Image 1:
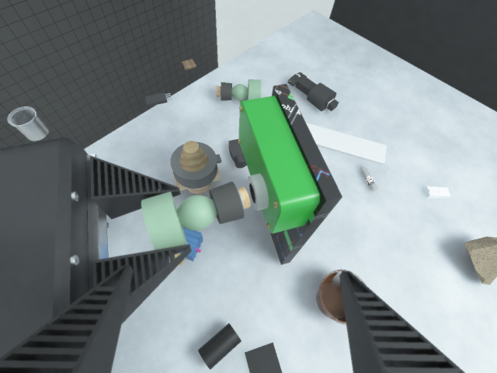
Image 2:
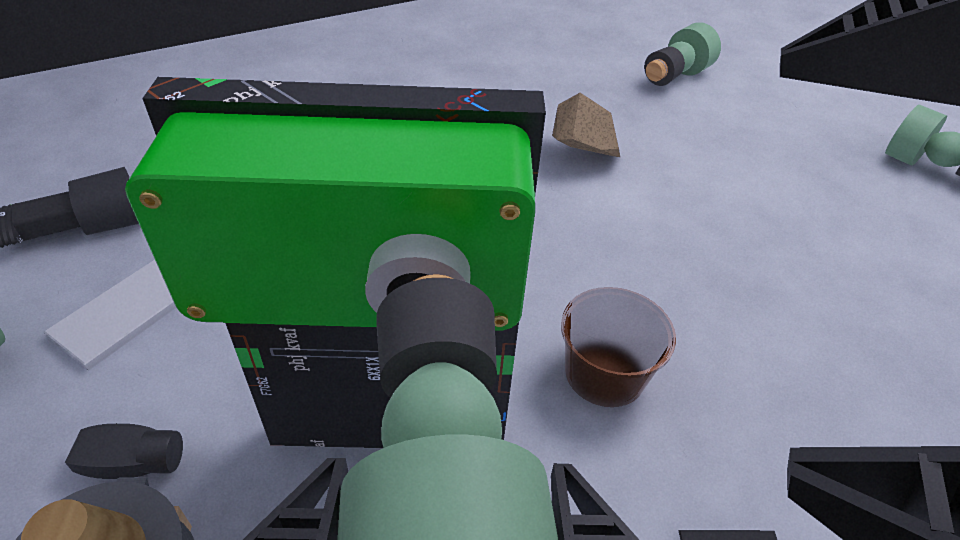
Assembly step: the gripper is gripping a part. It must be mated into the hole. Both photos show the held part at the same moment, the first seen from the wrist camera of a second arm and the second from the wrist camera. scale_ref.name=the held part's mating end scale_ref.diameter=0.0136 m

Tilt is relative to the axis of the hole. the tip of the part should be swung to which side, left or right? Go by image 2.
right

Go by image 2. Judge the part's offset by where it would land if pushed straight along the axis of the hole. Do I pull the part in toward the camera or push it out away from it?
Push it out away from the camera, 6 mm.

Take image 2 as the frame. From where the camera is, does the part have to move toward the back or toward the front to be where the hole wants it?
back

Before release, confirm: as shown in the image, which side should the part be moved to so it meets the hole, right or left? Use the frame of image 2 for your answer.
Left
